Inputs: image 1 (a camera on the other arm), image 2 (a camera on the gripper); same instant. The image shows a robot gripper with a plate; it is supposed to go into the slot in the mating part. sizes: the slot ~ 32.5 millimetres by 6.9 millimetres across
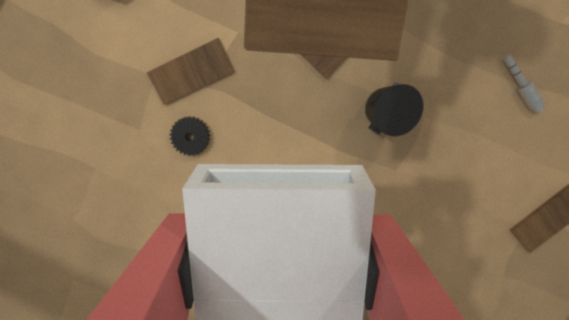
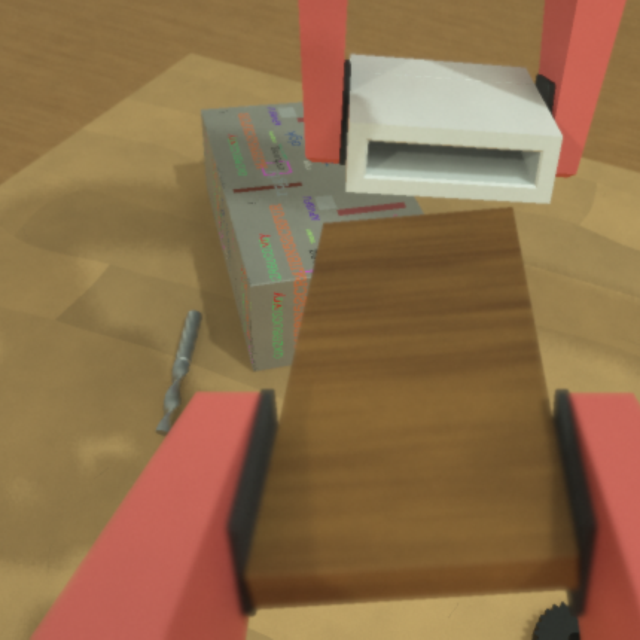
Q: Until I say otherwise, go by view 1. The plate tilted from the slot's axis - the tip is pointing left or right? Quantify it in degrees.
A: left, 4°

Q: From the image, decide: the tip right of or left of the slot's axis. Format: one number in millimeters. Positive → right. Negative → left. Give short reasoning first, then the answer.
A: Tip at (321, 55), slot at (279, 175)
Gap along the axis ≈ 26.1 mm
Pushed straight in, it lands at (316, 176)
Its miss has a component of 37.4 px right
Scale that way ≈ 4.49 px/mm
Offset = 37.4 / 4.49 = 8.3 mm
So: +8.3

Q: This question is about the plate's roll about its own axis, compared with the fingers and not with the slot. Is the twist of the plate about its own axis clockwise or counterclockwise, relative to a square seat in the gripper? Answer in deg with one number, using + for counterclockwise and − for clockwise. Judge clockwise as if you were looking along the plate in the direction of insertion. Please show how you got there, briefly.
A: Across its tip, its midline runs from (244, 49) to (391, 59)
Square in the fingers, that would run from (244, 49) to (394, 60)
So it's rolled about 6° counterclockwise
So: +6

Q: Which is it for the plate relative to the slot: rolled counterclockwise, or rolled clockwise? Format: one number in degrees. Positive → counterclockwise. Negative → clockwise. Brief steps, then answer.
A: Across its tip, its midline runs from (244, 49) to (391, 59)
Matched to the slot, that would run from (244, 48) to (397, 61)
So it's rolled about 11° counterclockwise
So: +11
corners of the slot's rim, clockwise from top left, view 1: (209, 169), (349, 170), (355, 182), (203, 181)
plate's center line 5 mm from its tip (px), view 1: (324, 28)
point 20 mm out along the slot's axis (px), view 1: (279, 85)
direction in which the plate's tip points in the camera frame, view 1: [-0.08, 0.94, 0.34]
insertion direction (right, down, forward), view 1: [0.00, 0.94, 0.35]
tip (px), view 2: (418, 227)
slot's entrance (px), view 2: (453, 164)
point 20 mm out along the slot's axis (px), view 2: (465, 214)
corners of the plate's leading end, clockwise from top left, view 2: (323, 222), (512, 206), (514, 232), (327, 247)
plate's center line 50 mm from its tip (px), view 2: (415, 444)
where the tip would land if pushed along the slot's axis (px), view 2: (409, 160)

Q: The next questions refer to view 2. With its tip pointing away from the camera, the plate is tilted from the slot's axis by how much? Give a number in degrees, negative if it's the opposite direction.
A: +1
